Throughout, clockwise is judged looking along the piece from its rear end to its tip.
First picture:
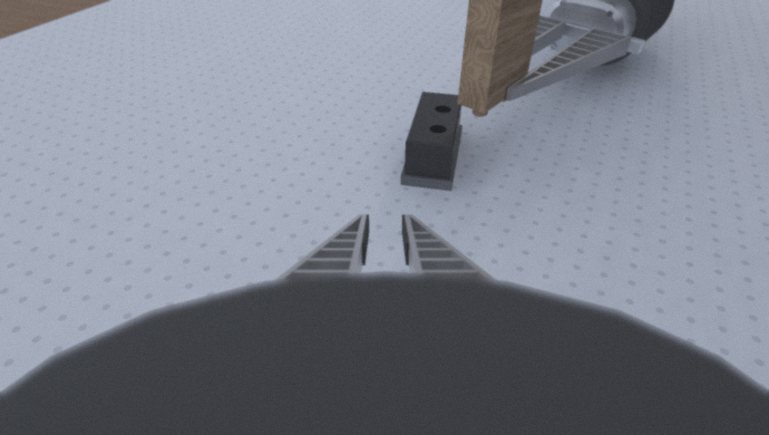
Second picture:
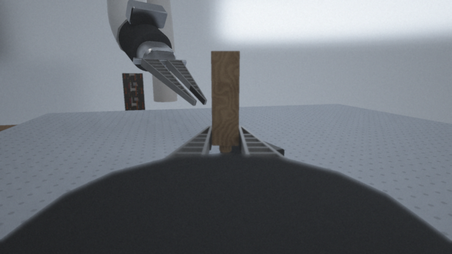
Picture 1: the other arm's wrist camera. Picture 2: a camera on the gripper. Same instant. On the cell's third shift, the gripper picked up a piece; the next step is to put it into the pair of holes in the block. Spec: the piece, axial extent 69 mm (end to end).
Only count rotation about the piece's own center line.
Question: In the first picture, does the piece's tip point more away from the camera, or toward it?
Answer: Away
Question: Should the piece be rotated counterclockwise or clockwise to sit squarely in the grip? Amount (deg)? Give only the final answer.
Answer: 0.0°
